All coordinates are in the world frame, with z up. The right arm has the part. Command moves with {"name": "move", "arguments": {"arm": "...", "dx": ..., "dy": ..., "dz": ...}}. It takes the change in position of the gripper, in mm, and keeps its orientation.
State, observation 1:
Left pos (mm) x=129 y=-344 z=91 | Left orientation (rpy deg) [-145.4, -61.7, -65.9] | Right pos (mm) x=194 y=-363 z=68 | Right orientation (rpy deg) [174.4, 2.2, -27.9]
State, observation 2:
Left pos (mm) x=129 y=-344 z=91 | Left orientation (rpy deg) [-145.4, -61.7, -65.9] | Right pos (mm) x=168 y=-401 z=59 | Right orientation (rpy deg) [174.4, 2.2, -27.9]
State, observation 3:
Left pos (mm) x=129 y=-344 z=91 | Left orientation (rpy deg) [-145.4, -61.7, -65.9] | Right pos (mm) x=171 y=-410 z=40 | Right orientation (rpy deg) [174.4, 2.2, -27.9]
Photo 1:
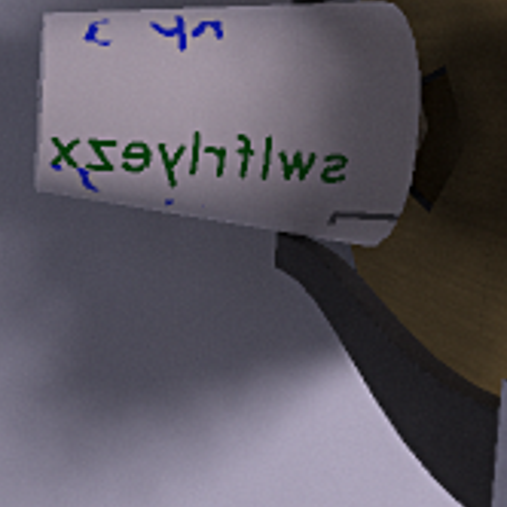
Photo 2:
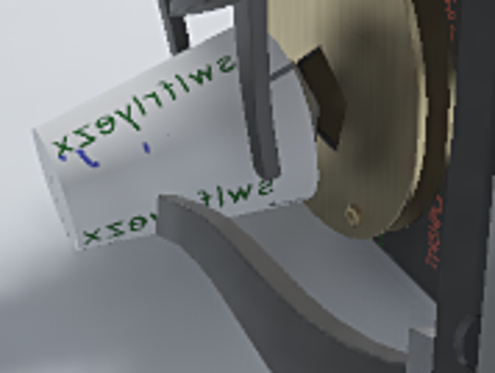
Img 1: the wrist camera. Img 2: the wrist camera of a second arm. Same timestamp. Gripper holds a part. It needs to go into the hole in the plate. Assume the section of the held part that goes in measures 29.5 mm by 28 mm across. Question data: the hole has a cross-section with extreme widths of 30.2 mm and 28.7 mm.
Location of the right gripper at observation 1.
x=194 y=-363 z=68
